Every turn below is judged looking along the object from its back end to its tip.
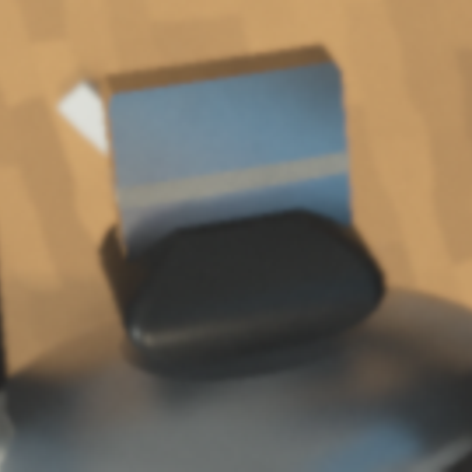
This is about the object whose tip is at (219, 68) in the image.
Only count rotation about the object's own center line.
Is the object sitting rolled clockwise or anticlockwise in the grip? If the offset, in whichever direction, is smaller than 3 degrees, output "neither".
clockwise

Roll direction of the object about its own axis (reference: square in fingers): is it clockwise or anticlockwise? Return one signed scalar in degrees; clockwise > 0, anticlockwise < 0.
24
